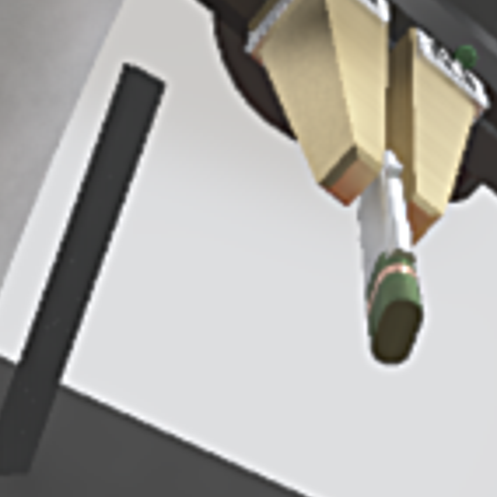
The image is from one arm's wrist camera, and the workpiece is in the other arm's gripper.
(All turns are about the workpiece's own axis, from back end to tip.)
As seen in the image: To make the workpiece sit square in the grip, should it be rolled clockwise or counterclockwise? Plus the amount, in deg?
Clockwise, 24 degrees
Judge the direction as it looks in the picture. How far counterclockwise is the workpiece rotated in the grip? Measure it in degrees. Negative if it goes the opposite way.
24
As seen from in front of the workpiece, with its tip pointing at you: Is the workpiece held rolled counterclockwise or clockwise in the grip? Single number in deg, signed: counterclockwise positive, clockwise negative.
24
